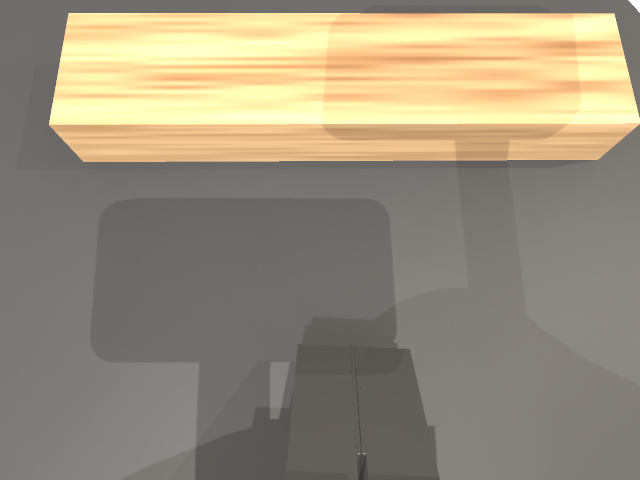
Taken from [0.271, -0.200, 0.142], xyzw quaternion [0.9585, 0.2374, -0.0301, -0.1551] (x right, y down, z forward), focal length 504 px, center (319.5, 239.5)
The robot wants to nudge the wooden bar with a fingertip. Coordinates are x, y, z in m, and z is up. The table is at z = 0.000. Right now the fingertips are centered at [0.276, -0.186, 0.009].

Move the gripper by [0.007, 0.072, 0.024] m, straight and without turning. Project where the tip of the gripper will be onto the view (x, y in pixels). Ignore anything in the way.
[512, 109]

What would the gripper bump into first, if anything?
Nothing

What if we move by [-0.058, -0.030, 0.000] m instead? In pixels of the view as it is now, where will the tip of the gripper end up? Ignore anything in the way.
[97, 361]

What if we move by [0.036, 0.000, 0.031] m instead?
[532, 441]
